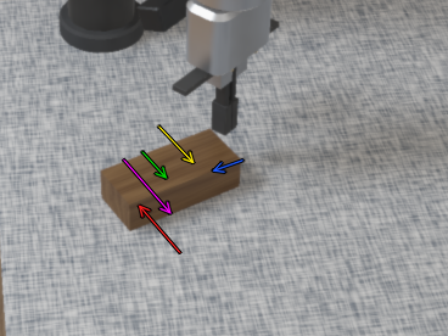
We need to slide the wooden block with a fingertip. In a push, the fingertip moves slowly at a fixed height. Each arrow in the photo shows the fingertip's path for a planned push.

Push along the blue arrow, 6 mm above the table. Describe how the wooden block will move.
It slides along with almost no turn.

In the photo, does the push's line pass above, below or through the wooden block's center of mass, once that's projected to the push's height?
Through it

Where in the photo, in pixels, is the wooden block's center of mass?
[170, 178]

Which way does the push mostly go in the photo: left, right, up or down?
left

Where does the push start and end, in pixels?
From [242, 160] to [213, 170]
